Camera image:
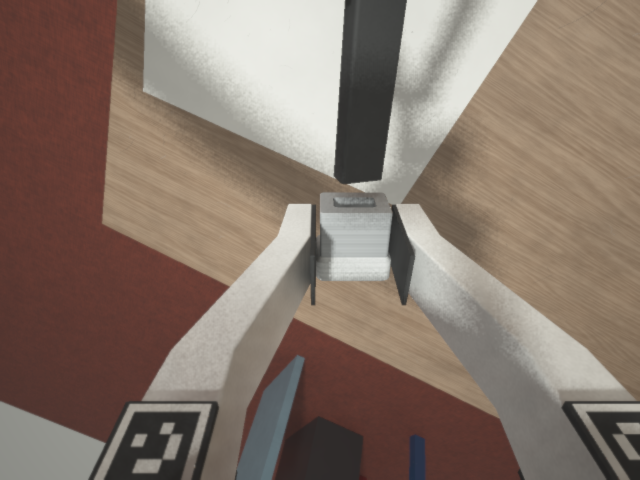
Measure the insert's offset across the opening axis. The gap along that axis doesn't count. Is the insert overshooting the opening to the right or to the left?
right

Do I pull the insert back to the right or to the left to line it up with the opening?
left

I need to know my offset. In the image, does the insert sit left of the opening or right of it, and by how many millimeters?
Right of it, 0.7 mm

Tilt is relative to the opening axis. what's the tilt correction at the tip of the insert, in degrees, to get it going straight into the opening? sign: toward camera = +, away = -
+2°

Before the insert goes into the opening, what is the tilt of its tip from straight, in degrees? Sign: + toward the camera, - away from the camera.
-2°

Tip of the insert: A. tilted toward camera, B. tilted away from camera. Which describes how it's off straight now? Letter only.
B

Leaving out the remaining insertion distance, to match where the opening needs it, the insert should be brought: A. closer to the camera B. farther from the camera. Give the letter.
B

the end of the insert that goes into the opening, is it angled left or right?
left

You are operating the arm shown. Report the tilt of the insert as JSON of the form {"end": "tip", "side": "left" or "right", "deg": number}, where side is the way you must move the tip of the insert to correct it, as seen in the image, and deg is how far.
{"end": "tip", "side": "right", "deg": 2}

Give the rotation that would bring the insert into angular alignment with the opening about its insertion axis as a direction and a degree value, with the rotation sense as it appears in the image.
clockwise 20 deg

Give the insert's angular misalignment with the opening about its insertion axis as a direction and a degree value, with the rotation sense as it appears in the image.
anticlockwise 20 deg
